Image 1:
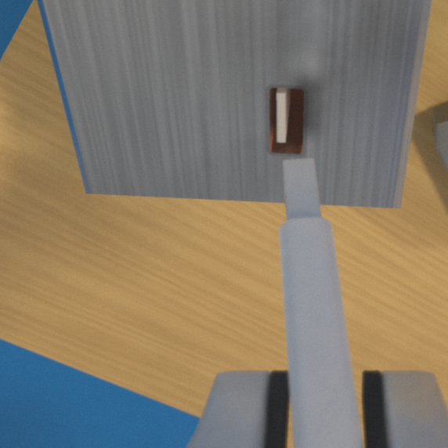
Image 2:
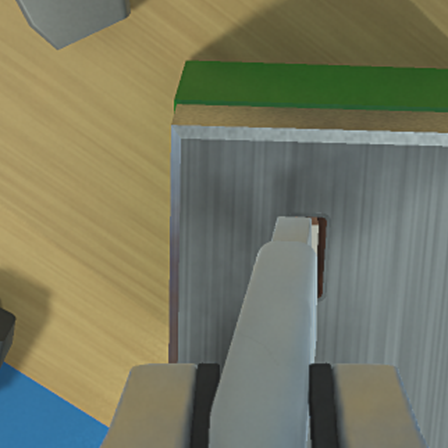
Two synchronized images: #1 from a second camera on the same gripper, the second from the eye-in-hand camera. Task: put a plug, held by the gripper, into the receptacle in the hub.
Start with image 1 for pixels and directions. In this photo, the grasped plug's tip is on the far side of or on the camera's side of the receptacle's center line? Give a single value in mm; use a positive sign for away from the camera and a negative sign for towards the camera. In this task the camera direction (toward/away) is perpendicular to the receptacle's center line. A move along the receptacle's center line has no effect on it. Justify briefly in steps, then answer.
Image 1: leading end at (299, 187), receptacle at (286, 121)
Image 2: leading end at (294, 259), receptacle at (306, 257)
Let g be the gap along the axis, d the offset away from image 1's camera, and s the offset to the right in image 1
s ≈ 2.9 mm
In image 1 it looks 9.4 mm out along the axis: 0.61 g + 0.79 d - 0.02 s = 9.4
In image 2 it looks 0.0 mm out along the axis: 0.42 g - 0.87 d - 0.25 s = 0.0
Solving: g = 10.2 mm, d = 4.1 mm
So: 4.1
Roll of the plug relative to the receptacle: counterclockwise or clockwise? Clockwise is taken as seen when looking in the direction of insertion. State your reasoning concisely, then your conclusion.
Across its leading end, its midline runs from (284, 188) to (314, 186)
Matched to the receptacle, that would run from (284, 187) to (314, 186)
So it's rolled about 2° counterclockwise
So: counterclockwise
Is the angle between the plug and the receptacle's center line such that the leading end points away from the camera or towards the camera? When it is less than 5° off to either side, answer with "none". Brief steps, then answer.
If it were straight, the plug would be seen about 43° from end-on
It's seen about 46° from end-on
Its back end leans 46 - 43 = 3° away from the camera, so its leading end points towards the camera
So: none
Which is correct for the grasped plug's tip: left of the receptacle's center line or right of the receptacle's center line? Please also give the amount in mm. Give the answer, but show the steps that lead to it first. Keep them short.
Leading end at (299, 187), receptacle at (286, 121)
Gap along the axis ≈ 10.1 mm
Pushed straight in, it lands at (303, 144)
Its miss has a component of 18.6 px right
Scale that way ≈ 6.37 px/mm
Offset = 18.6 / 6.37 = 2.9 mm
So: right, 2.9 mm
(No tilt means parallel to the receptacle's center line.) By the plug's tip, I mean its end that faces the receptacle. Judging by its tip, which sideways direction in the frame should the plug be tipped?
Right
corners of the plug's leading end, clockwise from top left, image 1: (282, 158), (314, 156), (314, 213), (285, 215)
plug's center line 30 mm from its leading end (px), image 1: (318, 368)
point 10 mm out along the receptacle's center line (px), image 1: (281, 164)
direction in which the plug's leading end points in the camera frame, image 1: [-0.10, -0.69, 0.71]
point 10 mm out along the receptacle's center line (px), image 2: (312, 289)
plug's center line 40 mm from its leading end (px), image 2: (263, 430)
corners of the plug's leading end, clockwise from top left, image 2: (277, 215), (311, 217), (310, 302), (276, 301)
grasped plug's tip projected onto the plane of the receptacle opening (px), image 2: (289, 229)
